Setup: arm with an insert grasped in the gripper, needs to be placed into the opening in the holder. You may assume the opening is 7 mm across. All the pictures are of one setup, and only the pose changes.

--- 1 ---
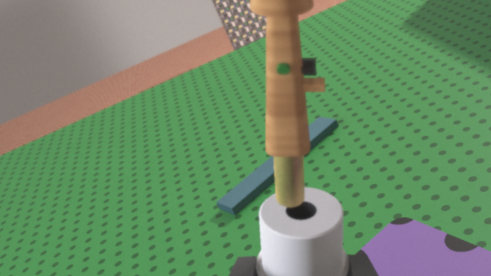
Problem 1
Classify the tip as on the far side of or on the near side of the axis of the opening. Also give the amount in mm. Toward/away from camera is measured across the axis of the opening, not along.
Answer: Near side, 3.8 mm
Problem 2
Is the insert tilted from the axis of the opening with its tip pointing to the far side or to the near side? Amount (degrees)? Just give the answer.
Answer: Far side, 3 deg
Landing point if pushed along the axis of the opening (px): (291, 221)
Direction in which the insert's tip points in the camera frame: [0.03, 0.87, 0.48]
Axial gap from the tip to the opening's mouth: 6.1 mm

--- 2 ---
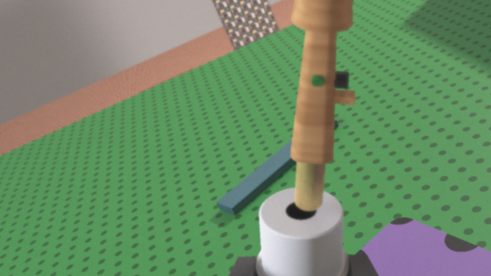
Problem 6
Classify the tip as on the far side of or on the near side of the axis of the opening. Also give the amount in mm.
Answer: Near side, 0.6 mm
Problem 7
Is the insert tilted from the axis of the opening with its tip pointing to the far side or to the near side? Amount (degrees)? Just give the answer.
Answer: Far side, 5 deg
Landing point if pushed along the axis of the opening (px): (308, 211)
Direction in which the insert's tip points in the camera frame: [-0.05, 0.86, 0.51]
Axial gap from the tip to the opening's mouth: 2.7 mm

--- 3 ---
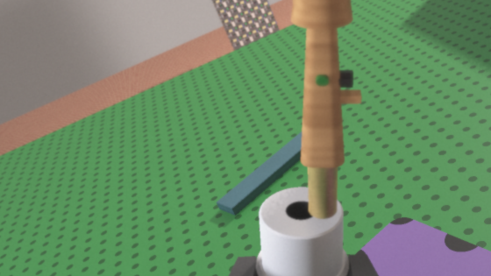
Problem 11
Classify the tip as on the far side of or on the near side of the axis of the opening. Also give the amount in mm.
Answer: Near side, 3.5 mm
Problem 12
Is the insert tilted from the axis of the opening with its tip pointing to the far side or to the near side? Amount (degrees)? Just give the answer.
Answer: 0 deg
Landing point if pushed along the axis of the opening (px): (322, 219)
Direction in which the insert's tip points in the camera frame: [0.02, 0.90, 0.44]
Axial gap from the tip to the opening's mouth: 2.5 mm

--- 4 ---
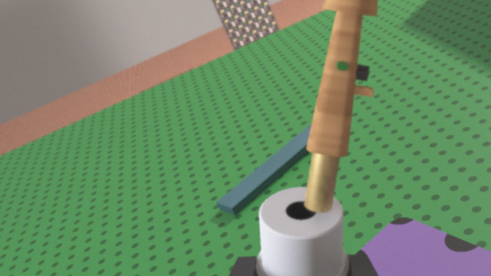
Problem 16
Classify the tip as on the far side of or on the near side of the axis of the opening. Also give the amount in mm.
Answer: Near side, 0.6 mm
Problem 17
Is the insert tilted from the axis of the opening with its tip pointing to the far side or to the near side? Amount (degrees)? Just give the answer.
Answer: Near side, 15 deg
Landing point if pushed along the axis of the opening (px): (317, 211)
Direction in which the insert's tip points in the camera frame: [-0.15, 0.97, 0.20]
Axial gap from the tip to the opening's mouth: 1.2 mm

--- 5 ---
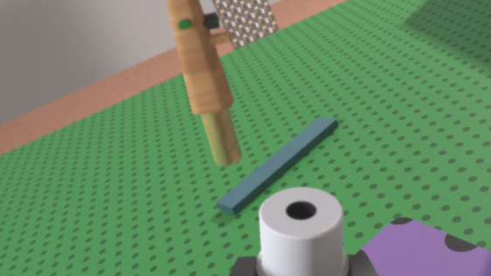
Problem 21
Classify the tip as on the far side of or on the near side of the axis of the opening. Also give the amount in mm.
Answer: Far side, 5.2 mm
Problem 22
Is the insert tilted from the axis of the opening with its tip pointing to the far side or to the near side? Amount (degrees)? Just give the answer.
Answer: Near side, 5 deg
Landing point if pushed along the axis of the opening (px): (232, 200)
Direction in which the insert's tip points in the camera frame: [0.22, 0.91, 0.36]
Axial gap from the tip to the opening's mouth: 11.2 mm
